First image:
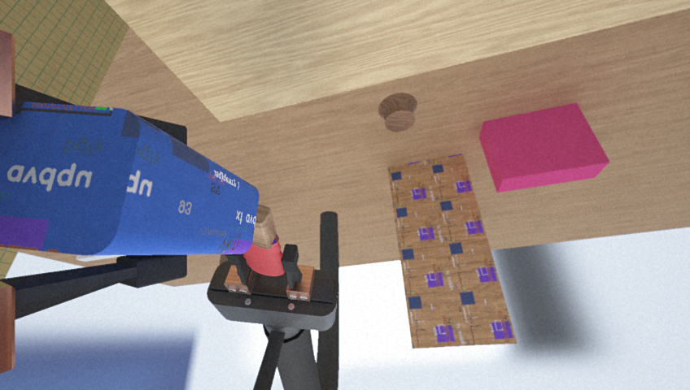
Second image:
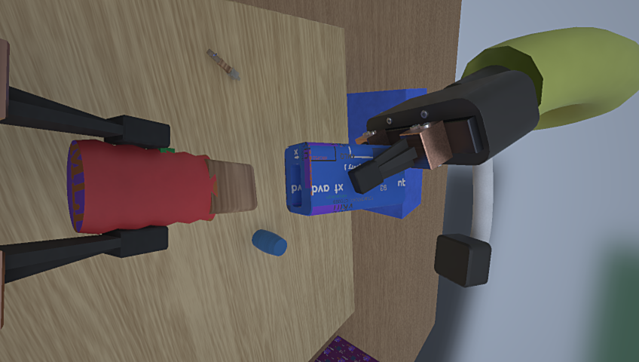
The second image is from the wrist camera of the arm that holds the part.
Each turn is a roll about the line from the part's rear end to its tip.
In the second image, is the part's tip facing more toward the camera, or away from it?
away
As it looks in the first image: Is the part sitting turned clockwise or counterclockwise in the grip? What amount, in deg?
clockwise, 9 degrees
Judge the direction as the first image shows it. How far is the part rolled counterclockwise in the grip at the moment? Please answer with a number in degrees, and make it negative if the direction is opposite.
-9
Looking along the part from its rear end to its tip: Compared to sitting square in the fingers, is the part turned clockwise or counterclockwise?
counterclockwise
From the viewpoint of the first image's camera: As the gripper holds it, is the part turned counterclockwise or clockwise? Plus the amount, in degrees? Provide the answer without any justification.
clockwise, 9 degrees
